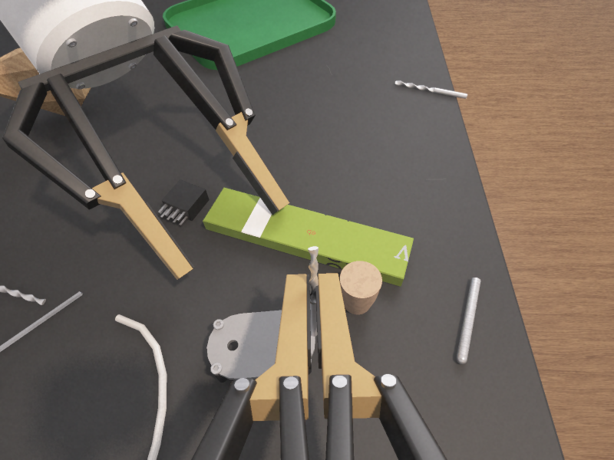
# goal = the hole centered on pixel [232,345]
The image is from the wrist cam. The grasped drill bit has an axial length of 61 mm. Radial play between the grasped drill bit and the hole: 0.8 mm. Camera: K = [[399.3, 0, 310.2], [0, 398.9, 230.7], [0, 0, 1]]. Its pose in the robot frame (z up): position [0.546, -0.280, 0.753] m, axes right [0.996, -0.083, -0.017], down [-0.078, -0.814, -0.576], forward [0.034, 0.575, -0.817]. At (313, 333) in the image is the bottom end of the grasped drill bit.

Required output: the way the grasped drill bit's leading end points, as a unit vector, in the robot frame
[-0.02, -0.18, -0.98]
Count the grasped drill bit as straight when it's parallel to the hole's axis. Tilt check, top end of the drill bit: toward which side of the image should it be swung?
Left
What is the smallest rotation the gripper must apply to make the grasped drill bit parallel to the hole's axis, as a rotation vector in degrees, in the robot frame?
[10, -1, 0]
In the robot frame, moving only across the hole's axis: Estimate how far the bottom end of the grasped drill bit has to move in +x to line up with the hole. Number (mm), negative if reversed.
-42
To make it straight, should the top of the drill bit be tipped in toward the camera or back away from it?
It should be tipped 10 degrees in toward the camera.
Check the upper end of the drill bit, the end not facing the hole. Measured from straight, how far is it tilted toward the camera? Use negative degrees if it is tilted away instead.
-10°
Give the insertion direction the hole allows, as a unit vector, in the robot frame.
[0.00, 0.00, -1.00]
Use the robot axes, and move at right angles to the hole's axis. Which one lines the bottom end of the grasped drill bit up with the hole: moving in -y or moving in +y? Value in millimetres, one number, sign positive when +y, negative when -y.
1
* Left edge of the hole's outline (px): (227, 347)
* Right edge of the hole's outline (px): (238, 343)
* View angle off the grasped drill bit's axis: 31°
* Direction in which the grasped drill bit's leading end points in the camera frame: [0.01, 0.71, 0.70]
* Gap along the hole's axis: 9 mm
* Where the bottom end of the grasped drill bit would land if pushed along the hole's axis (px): (314, 339)
